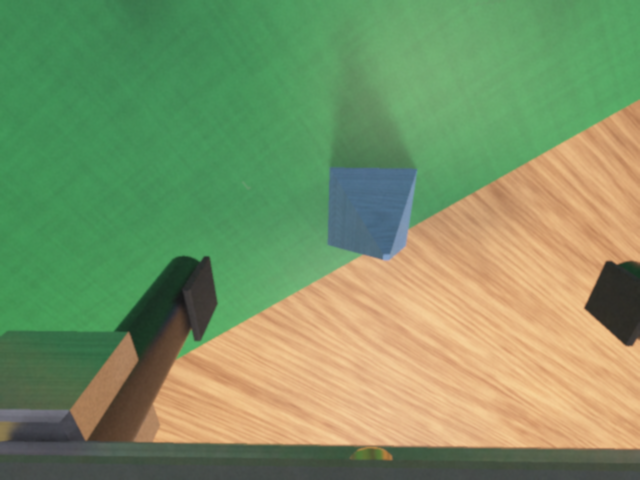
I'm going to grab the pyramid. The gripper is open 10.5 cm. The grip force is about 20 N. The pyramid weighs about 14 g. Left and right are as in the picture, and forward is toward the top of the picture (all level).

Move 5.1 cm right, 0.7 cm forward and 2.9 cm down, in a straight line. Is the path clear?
No.
